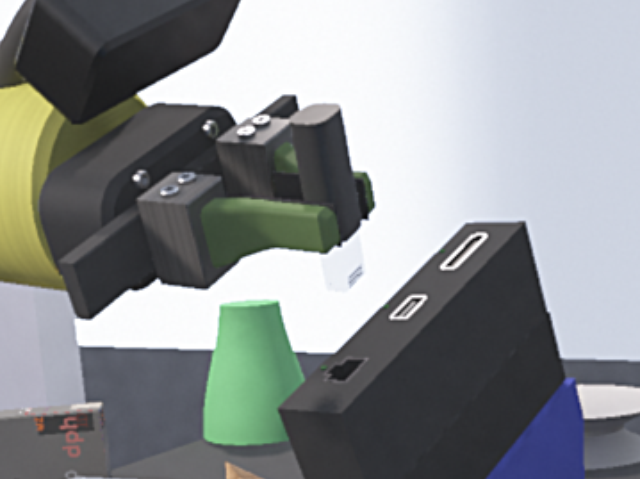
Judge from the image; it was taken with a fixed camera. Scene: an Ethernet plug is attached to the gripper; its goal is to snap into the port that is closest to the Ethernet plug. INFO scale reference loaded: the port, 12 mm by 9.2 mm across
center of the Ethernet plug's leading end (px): (346, 282)
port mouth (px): (346, 369)
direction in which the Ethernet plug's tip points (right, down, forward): [0.15, 0.78, 0.61]
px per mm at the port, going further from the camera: 1.5
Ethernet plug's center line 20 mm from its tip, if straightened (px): (324, 216)
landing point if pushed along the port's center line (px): (376, 372)
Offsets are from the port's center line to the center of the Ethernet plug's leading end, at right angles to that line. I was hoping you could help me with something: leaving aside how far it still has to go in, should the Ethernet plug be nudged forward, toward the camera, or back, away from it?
back
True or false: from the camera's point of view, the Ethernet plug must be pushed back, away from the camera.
True
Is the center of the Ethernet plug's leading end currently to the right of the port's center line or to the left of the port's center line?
right
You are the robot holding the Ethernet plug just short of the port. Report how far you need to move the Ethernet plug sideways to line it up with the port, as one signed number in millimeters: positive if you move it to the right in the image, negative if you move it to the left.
-8.1 mm
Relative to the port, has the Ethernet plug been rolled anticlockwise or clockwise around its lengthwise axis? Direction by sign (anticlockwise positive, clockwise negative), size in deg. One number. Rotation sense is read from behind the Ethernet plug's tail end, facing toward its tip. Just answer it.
3
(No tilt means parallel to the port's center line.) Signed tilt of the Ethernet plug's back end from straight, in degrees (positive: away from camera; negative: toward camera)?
-4°
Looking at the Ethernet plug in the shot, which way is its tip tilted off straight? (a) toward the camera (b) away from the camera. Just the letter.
b
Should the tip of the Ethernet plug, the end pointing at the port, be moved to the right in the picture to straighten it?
Yes
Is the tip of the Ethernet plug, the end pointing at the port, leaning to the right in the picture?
No
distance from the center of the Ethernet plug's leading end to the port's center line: 11.2 mm
